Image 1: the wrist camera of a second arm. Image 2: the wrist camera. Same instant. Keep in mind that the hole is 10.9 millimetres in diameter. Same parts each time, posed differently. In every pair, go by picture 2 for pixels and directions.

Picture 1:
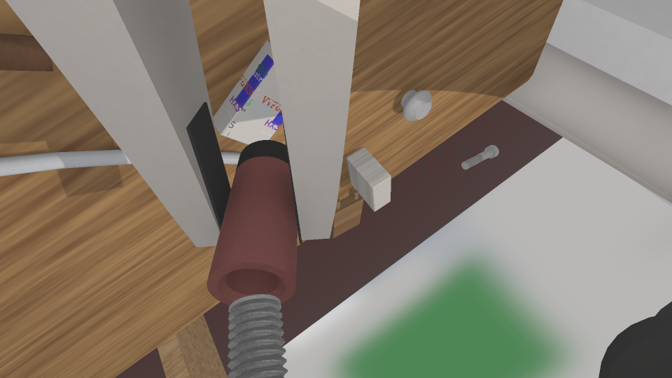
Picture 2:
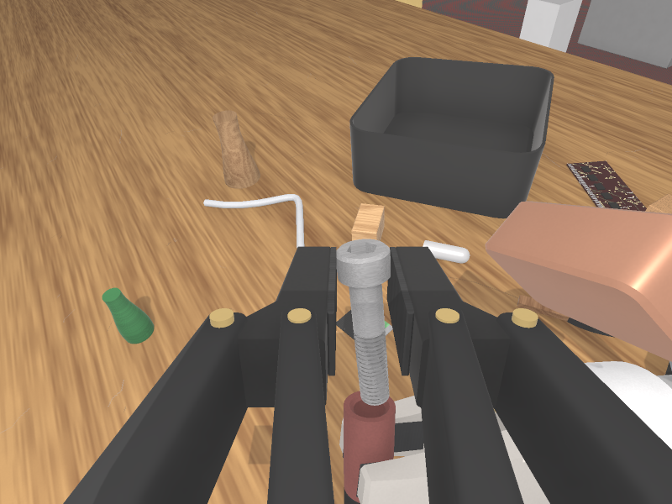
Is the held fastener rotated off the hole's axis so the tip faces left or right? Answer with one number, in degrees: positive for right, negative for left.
5
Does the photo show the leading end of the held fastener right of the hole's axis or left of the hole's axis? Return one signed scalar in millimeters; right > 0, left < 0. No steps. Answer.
2
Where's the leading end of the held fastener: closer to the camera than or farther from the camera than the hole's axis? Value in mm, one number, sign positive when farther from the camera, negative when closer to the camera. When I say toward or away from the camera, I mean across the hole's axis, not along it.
-1
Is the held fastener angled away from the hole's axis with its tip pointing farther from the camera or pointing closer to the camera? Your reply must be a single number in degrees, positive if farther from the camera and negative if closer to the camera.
10
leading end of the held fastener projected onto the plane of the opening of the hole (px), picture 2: [374, 406]
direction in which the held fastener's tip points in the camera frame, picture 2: [0.10, 0.90, 0.42]

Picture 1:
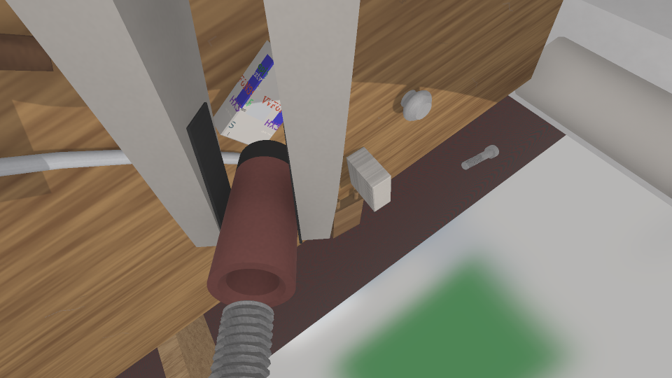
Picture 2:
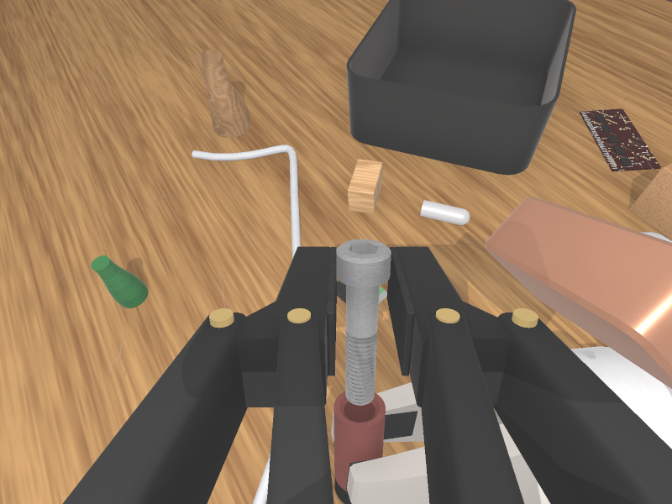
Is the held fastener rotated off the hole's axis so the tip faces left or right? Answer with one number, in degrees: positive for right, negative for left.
0
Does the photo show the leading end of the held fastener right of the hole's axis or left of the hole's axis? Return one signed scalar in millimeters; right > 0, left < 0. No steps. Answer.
0
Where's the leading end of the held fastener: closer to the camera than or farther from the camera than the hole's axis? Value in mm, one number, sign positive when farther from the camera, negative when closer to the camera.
0
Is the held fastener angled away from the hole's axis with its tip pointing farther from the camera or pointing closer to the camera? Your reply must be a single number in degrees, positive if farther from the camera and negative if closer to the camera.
0
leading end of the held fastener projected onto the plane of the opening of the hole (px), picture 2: [359, 406]
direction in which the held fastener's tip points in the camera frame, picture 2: [0.00, 0.90, 0.43]

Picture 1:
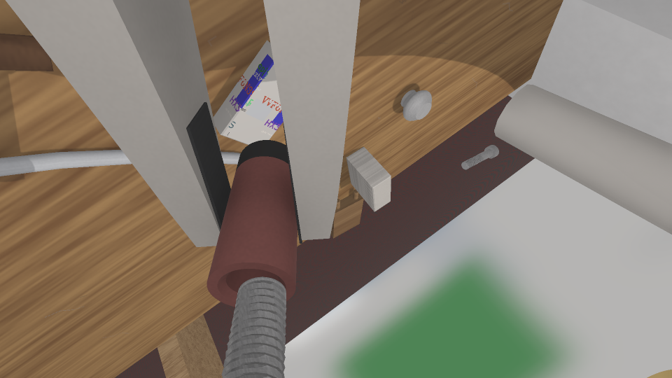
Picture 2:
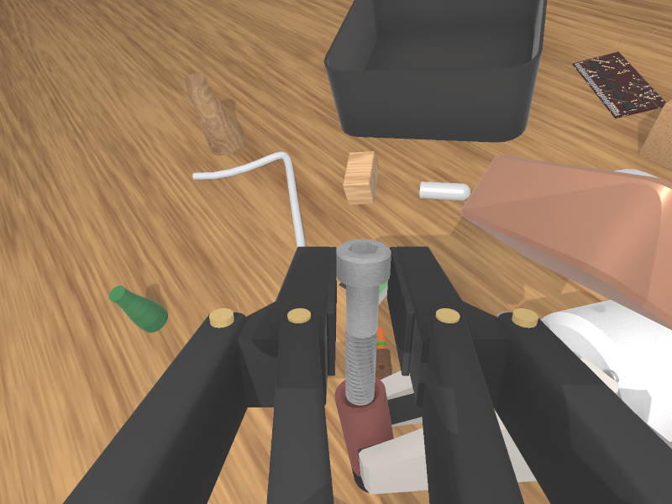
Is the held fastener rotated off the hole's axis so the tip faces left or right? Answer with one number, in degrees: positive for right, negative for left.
-10
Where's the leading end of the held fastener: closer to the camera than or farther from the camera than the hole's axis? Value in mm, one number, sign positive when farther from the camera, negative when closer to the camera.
-2
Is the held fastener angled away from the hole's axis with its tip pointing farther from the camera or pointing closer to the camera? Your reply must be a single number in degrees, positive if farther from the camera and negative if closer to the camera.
1
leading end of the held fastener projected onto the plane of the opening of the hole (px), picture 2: [360, 397]
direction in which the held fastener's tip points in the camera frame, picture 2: [0.00, 0.90, 0.43]

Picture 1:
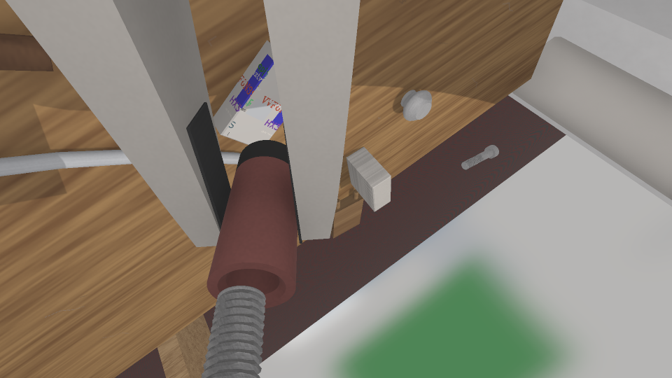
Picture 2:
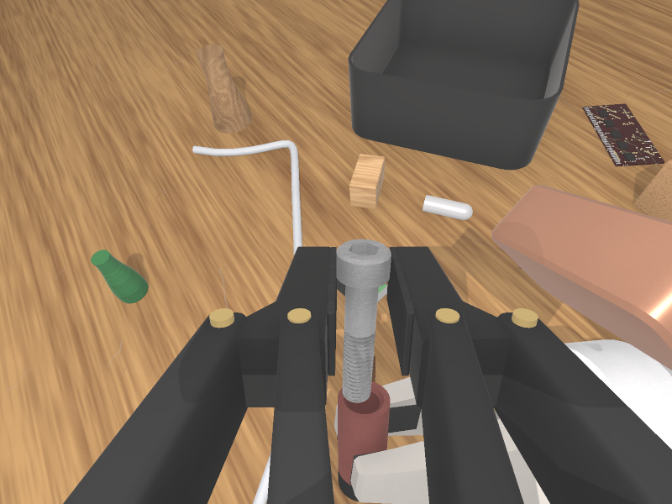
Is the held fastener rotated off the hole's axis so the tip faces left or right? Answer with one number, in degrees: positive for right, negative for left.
-1
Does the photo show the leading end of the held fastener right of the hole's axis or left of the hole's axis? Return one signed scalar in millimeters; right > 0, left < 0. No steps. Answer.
-3
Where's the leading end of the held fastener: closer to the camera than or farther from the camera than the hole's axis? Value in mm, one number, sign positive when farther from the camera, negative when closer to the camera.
2
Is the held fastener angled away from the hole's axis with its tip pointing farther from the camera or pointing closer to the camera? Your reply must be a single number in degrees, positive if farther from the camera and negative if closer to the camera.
2
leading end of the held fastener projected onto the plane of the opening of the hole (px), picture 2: [356, 394]
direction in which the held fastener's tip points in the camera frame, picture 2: [-0.02, 0.89, 0.46]

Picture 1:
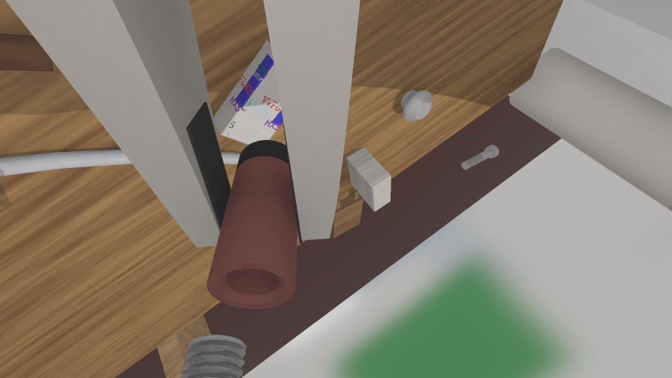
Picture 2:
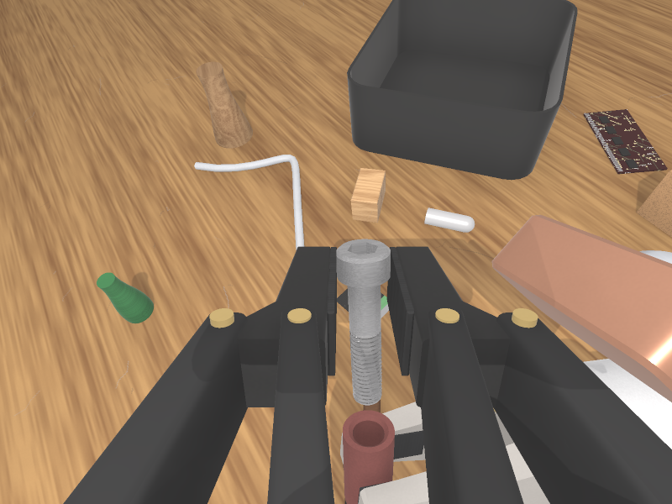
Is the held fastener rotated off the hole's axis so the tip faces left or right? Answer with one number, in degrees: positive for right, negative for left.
2
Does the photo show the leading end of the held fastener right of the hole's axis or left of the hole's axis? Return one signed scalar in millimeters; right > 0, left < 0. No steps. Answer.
0
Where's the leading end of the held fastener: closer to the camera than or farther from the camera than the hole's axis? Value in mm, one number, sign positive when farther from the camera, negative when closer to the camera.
4
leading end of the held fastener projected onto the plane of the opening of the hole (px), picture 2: [367, 419]
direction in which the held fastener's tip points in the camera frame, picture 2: [0.05, 0.90, 0.43]
